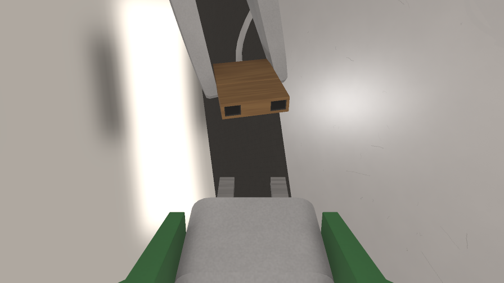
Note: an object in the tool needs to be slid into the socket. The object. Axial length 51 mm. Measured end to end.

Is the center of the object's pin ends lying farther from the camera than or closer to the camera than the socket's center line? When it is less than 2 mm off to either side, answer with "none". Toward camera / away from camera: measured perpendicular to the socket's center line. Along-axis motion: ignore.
Farther

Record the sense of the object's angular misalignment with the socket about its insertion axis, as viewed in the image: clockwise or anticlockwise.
clockwise

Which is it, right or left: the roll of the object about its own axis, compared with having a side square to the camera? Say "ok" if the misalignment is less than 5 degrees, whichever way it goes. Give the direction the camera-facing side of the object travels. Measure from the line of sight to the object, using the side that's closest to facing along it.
ok

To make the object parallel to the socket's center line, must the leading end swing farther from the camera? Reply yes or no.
No

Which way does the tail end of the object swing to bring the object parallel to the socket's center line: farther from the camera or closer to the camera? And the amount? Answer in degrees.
9 degrees farther

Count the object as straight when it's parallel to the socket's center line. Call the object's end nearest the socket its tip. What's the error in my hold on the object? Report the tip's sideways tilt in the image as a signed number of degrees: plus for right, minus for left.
8°

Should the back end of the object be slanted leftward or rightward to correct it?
It should be slanted rightward.

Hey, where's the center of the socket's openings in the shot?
(255, 108)

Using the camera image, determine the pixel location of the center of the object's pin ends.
(252, 179)

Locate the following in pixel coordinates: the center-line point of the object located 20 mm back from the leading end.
(253, 214)

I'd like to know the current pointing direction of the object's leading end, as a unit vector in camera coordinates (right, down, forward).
[0.00, -0.54, 0.84]

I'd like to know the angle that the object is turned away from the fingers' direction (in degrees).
17

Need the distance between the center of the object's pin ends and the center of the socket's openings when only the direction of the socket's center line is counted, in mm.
27.2

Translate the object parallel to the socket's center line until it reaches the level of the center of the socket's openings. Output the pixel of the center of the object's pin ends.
(242, 141)

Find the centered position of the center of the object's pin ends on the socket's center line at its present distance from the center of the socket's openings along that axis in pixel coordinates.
(269, 144)
